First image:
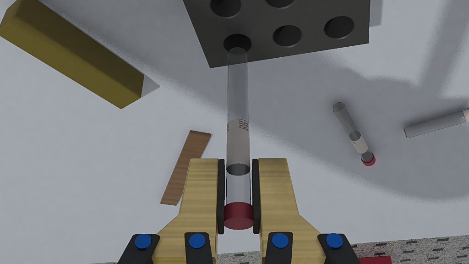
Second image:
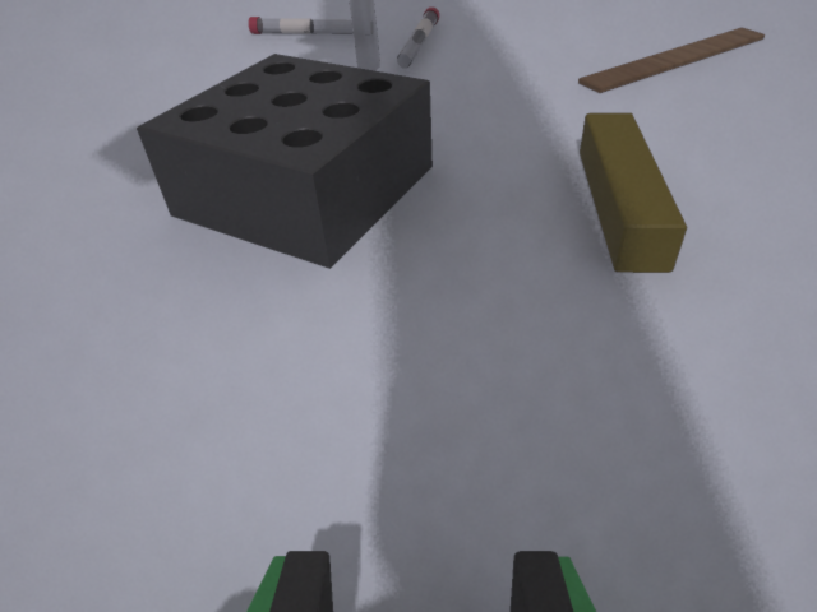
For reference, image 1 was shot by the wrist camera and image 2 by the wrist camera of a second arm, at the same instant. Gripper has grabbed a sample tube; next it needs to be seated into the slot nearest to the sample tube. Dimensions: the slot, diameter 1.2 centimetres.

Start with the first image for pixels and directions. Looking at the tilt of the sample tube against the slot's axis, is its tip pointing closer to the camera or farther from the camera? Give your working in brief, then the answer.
If it were straight, the sample tube would be seen about 46° from end-on
It's seen about 44° from end-on
Its back end leans 46 - 44 = 2° closer to the camera, so its tip points farther from the camera
So: farther
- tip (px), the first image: [237, 53]
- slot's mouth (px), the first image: [237, 45]
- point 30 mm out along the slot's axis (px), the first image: [238, 100]
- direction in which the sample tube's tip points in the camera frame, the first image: [0.00, -0.81, 0.58]
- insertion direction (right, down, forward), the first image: [0.00, -0.83, 0.56]
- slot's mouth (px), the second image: [374, 85]
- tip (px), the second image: [369, 67]
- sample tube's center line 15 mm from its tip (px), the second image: [363, 21]
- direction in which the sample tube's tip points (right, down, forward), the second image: [0.05, 0.72, 0.69]
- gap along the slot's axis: 7.0 mm
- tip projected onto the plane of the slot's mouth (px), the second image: [371, 87]
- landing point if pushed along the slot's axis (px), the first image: [237, 41]

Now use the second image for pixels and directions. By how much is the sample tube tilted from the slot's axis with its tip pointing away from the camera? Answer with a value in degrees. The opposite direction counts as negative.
+1
